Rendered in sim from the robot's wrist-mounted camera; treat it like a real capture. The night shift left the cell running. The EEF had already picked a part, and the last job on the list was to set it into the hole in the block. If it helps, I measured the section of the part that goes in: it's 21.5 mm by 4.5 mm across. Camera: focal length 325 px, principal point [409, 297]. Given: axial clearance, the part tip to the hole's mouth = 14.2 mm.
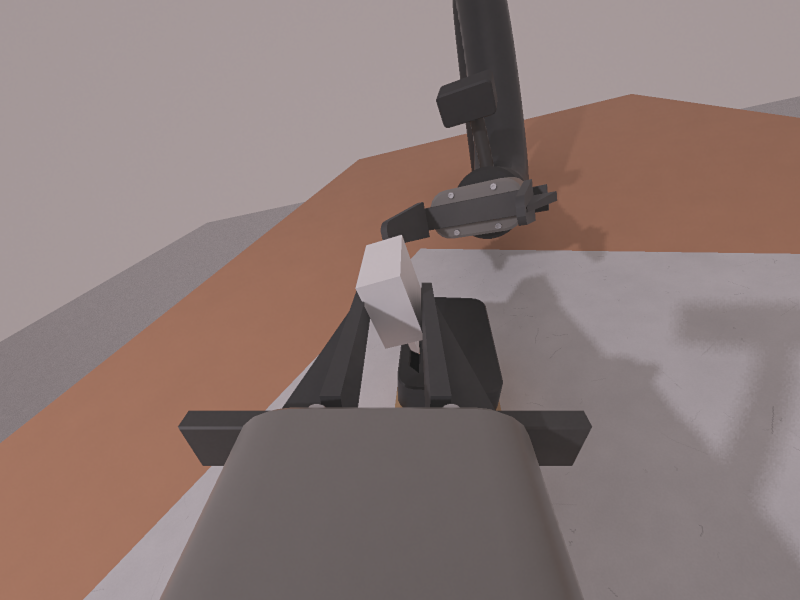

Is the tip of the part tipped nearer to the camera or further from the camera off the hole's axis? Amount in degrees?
further, 1°

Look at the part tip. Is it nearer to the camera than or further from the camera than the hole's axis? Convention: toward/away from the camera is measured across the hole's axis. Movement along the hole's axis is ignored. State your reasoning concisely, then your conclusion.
Tip at [415, 341], hole at [415, 356]
Gap along the axis ≈ 14.2 mm
Pushed straight in, it lands at [414, 360]
Its miss has a component of 4.0 px nearer to the camera
Scale that way ≈ 1.27 px/mm
Offset = 4.0 / 1.27 = 3.1 mm
Answer: nearer

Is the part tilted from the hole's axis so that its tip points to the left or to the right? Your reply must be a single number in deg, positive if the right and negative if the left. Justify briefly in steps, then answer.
Tip at [415, 341]
50 mm back along its center line: [382, 261]
If it were straight, that would be at [416, 256]
The difference has a component of 34.0 px to the left
At about 2.24 px/mm, that's 34.0 / 2.24 = 15.2 mm
Its rear end leans asin(15.2 / 50) = 18° that way, so its tip points to the right
Answer: 18

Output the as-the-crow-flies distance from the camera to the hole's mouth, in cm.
18.6 cm

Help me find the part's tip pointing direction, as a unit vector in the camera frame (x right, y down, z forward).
[0.30, 0.78, 0.54]

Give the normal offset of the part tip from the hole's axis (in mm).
3.2 mm
